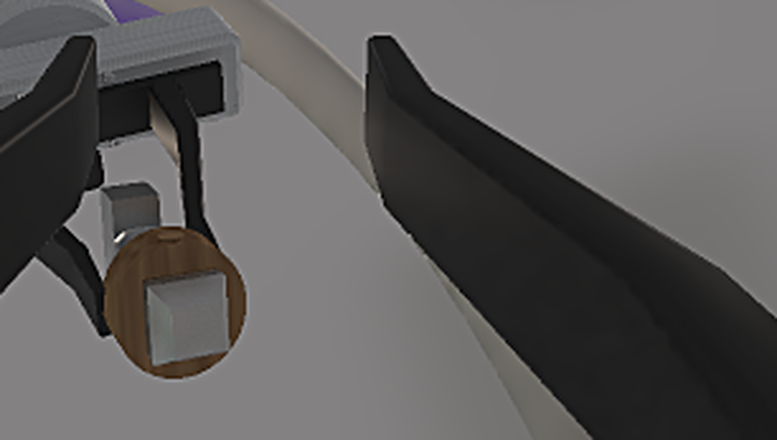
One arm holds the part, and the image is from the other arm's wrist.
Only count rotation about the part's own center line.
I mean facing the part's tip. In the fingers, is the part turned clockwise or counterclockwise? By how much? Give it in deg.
6.5 degrees clockwise
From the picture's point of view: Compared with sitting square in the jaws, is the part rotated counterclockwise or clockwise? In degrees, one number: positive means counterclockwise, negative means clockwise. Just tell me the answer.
-6.5
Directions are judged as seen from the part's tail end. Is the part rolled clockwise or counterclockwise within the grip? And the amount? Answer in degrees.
6.5 degrees counterclockwise
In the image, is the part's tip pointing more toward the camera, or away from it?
toward
